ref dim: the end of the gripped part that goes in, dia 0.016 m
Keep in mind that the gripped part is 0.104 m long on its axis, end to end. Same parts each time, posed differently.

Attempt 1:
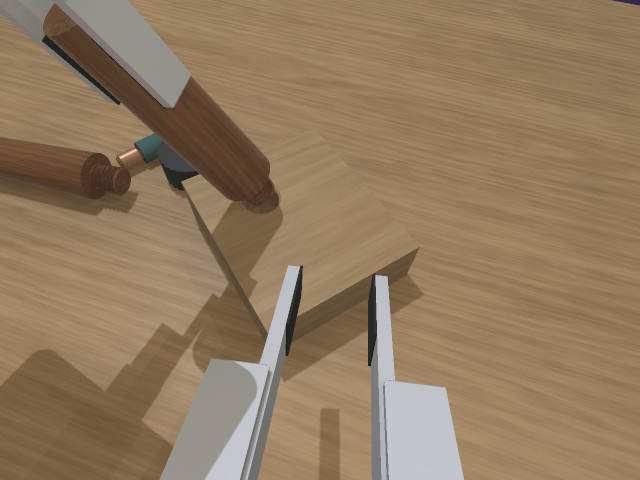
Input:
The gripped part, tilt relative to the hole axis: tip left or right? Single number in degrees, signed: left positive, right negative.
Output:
-24
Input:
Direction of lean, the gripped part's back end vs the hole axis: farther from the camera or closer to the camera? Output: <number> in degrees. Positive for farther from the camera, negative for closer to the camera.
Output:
-5
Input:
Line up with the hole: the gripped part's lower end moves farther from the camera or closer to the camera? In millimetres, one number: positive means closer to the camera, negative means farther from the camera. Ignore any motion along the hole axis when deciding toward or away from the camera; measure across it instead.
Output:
0.1

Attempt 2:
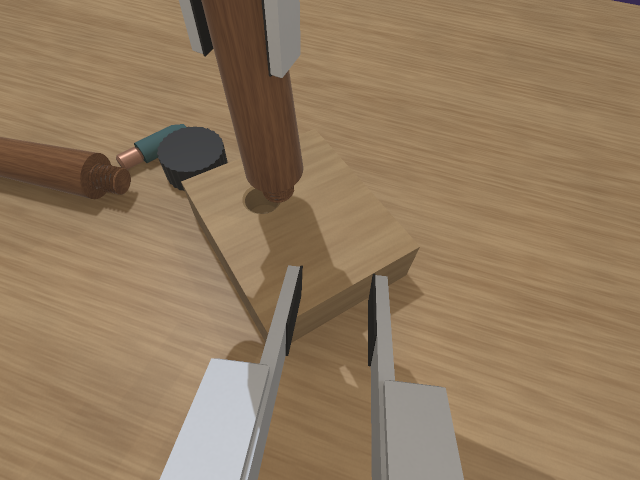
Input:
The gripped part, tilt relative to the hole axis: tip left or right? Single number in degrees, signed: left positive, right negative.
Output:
-4
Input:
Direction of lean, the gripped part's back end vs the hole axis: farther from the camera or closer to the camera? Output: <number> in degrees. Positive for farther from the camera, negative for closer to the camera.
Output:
-3
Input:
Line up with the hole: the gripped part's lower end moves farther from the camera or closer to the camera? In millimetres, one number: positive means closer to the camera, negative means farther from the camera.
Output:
-2.2

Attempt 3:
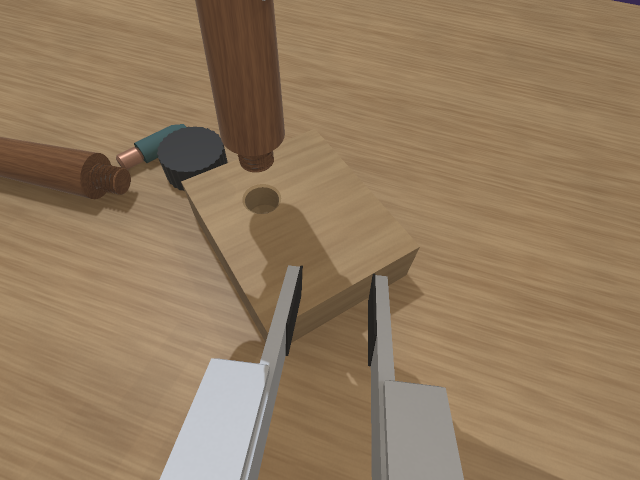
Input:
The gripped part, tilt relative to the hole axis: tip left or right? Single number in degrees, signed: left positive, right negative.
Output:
0
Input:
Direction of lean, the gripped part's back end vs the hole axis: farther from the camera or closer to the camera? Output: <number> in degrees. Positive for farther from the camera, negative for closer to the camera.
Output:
0
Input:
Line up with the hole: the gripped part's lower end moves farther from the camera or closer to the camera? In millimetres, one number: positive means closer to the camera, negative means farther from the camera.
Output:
0.0

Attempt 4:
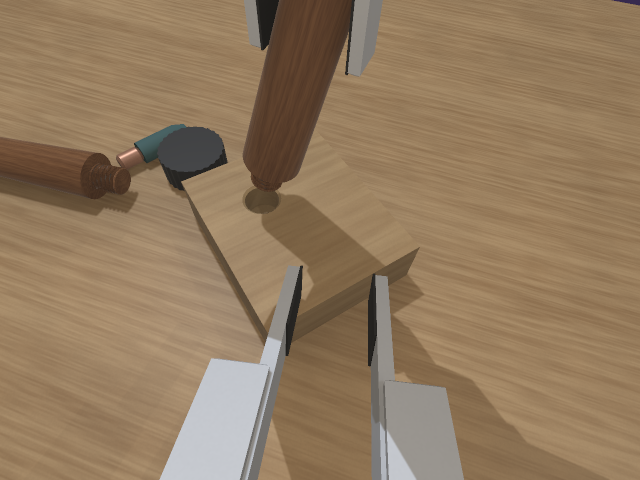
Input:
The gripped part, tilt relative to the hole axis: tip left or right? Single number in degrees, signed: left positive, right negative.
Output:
13
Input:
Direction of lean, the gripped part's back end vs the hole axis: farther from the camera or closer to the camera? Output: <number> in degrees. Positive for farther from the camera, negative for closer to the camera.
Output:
-8
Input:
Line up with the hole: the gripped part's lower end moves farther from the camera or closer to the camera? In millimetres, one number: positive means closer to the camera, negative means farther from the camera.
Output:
1.4

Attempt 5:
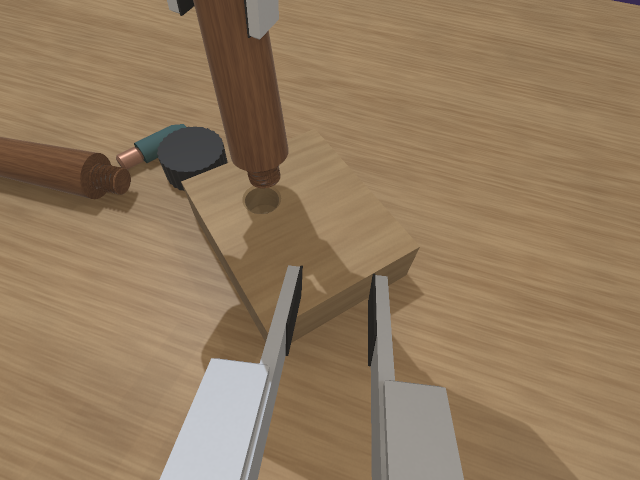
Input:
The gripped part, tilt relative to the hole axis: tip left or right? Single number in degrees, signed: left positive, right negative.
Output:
-4
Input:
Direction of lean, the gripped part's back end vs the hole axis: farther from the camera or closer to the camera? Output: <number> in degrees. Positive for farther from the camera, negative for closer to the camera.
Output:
6
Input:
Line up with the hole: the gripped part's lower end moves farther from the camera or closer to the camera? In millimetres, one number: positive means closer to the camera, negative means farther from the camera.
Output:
3.6

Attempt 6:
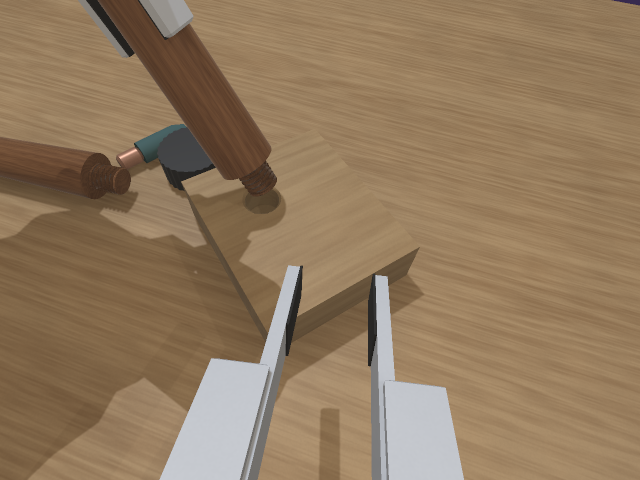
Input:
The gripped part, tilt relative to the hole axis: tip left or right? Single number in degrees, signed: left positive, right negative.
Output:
-24
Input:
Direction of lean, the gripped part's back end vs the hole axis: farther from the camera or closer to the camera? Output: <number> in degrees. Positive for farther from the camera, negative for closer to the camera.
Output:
19
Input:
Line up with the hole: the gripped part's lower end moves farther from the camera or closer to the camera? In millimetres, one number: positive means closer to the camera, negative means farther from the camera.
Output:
0.2

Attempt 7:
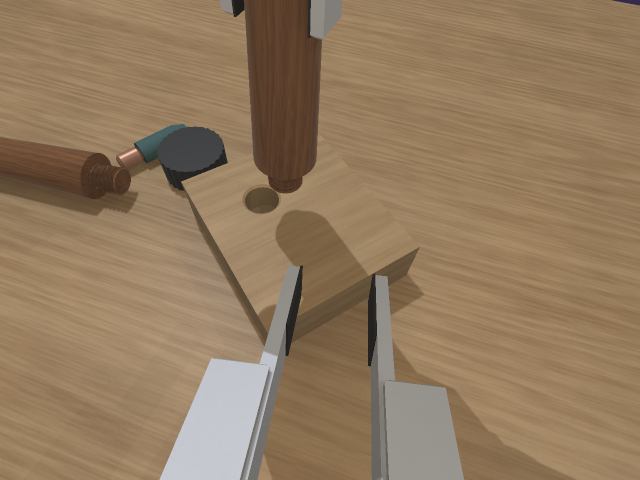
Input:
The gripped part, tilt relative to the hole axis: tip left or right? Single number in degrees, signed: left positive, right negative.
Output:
2
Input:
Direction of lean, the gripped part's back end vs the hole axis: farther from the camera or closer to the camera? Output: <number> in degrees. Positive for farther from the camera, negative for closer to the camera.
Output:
-1
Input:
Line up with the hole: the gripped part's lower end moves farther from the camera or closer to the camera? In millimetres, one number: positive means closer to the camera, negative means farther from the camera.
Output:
-8.2

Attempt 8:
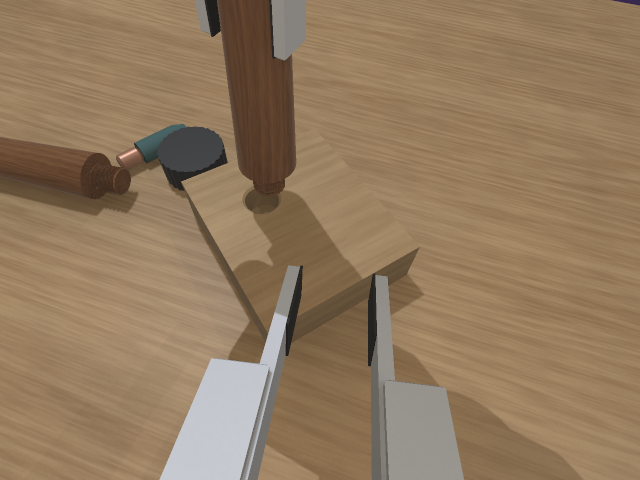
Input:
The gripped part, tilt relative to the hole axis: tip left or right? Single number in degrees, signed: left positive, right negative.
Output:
1
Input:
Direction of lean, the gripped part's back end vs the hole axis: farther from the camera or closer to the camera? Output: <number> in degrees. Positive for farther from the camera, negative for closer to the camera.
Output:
0
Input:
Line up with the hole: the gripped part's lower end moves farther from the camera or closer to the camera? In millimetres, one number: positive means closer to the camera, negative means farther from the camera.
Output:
0.8
